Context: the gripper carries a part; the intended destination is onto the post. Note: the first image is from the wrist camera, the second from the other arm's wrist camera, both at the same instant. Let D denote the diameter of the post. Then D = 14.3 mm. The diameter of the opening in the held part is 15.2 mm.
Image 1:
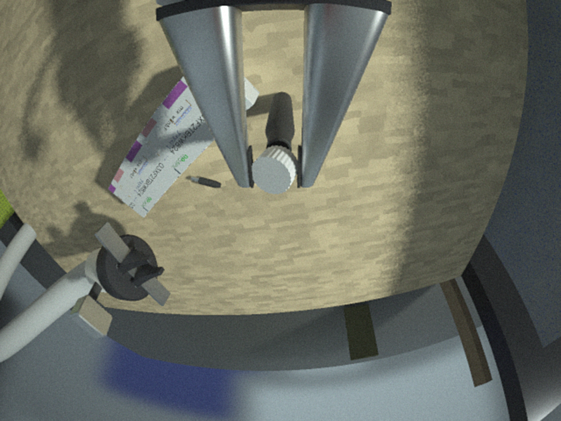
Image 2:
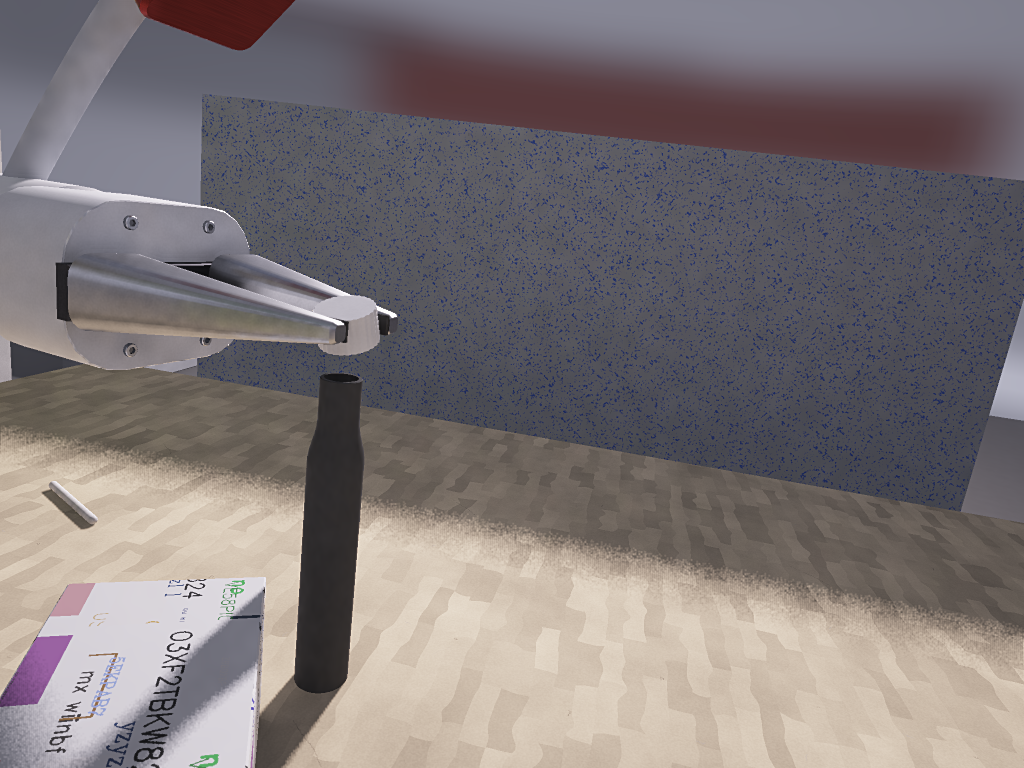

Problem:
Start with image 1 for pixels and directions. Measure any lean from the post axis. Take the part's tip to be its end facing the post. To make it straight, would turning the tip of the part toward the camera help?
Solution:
No

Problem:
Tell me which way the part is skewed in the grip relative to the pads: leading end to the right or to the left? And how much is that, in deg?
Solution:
19.0° right

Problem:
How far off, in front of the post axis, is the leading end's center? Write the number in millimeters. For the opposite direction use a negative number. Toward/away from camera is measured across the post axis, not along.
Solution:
-1.6

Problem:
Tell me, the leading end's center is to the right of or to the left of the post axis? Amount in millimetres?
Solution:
0.8 mm right
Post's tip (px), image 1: [278, 150]
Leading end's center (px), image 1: [279, 164]
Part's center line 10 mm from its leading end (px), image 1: [272, 173]
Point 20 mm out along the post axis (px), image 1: [277, 168]
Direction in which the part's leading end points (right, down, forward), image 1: [0.33, -0.61, 0.73]
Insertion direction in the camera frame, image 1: [0.00, -0.63, 0.78]
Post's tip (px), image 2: [341, 377]
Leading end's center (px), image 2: [349, 341]
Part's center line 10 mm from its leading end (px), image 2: [345, 314]
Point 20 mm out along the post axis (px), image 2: [345, 319]
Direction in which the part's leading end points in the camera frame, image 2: [0.00, 0.86, 0.52]
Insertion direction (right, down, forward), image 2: [-0.12, 0.97, 0.23]
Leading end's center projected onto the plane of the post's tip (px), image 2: [346, 378]
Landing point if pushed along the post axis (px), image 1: [280, 152]
